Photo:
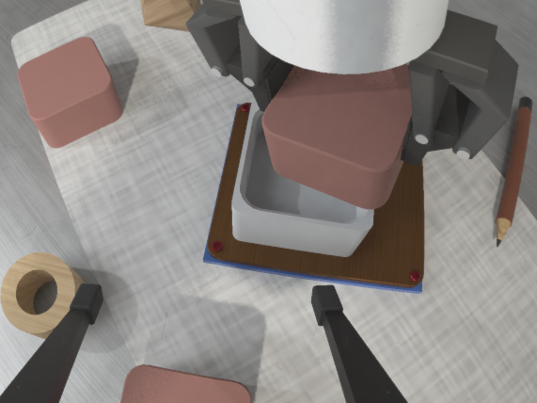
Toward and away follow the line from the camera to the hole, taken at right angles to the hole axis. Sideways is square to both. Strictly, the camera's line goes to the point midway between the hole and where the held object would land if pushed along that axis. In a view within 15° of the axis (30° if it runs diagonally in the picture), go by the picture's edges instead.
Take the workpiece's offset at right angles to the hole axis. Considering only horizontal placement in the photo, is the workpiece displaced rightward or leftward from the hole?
It's displaced rightward.

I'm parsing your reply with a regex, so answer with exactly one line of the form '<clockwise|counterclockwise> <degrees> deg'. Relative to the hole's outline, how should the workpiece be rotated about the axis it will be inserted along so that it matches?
counterclockwise 20 deg

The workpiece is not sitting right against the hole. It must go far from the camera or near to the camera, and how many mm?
Near to the camera, by 6 mm.

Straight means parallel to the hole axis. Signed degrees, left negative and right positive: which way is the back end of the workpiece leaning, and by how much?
-11°

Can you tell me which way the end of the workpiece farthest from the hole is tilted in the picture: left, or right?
Left
